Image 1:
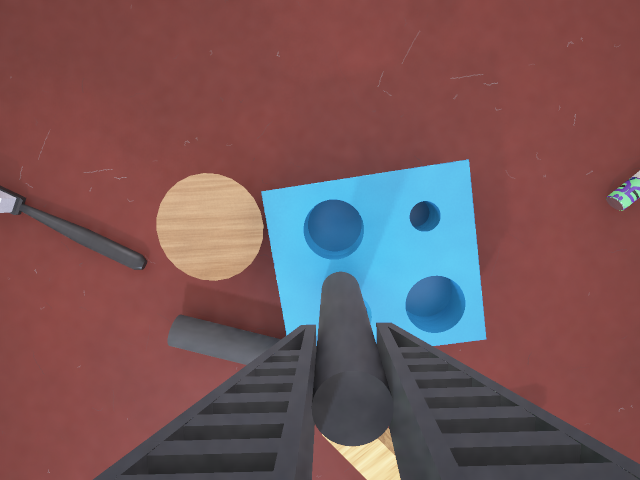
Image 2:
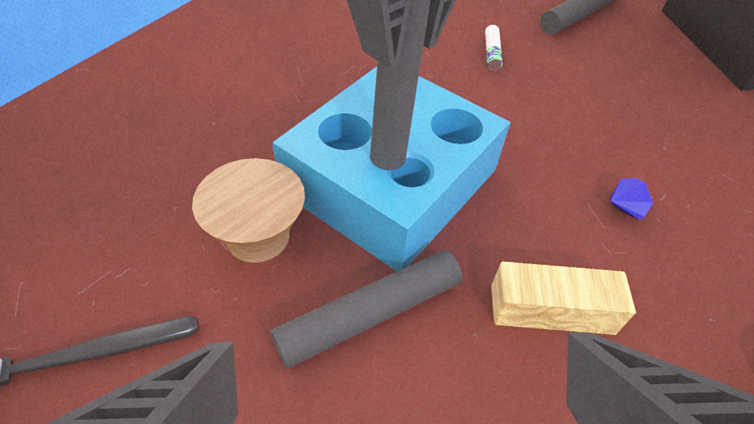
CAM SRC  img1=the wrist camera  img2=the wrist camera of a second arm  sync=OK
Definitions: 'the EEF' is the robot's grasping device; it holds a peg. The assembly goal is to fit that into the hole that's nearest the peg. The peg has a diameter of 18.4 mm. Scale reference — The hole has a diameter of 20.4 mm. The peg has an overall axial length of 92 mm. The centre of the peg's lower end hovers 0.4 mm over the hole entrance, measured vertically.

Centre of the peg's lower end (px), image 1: [340, 290]
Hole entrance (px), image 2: [410, 169]
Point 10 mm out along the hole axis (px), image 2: [412, 155]
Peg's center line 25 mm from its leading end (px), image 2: [392, 118]
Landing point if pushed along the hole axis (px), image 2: [387, 158]
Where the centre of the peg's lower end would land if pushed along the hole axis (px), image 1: [340, 290]
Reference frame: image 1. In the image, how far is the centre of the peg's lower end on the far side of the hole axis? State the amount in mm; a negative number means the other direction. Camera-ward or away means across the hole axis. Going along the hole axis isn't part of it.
-13.2
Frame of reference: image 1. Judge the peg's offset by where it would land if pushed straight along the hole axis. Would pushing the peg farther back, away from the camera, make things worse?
No
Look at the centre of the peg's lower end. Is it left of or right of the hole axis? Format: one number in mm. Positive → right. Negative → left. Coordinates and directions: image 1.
-2.9
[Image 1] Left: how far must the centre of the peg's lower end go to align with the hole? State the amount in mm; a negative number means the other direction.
-2.9
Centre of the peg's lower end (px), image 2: [387, 157]
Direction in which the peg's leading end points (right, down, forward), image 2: [-0.07, 0.64, 0.76]
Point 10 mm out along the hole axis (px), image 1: [347, 324]
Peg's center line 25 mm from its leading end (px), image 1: [342, 307]
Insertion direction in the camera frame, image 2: [-0.04, 0.63, 0.78]
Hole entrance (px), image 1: [346, 316]
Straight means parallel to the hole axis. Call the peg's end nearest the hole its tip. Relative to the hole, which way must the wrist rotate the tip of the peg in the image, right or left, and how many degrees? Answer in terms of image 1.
Right, 2 degrees
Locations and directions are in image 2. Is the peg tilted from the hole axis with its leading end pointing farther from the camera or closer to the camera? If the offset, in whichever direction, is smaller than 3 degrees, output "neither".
neither
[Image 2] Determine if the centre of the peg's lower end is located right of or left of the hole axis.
Left
